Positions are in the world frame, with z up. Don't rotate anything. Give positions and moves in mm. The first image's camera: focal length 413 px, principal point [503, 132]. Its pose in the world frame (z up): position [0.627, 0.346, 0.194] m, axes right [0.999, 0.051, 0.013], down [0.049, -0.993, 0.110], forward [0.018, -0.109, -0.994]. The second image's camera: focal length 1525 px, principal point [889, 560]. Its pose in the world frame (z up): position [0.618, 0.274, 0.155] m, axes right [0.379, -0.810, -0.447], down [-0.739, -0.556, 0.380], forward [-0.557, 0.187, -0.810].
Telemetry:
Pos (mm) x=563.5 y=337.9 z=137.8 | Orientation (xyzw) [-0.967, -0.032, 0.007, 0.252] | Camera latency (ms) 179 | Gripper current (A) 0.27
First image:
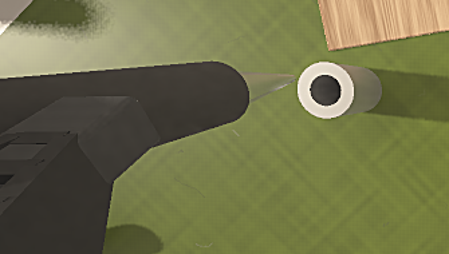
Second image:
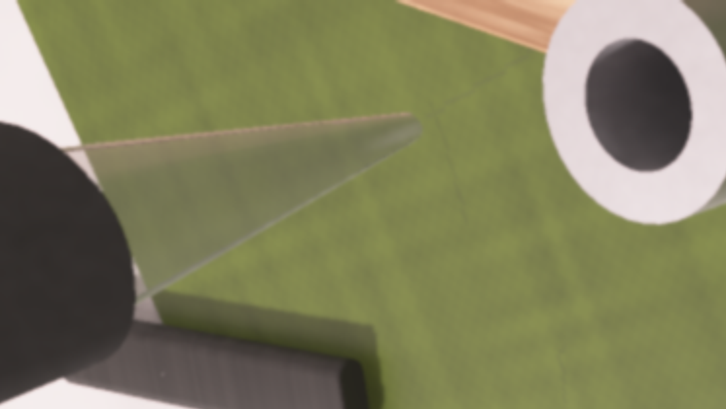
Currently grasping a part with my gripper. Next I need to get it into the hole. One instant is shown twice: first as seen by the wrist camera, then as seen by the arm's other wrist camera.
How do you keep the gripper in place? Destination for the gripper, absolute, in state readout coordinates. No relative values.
x=563.5 y=337.9 z=137.8
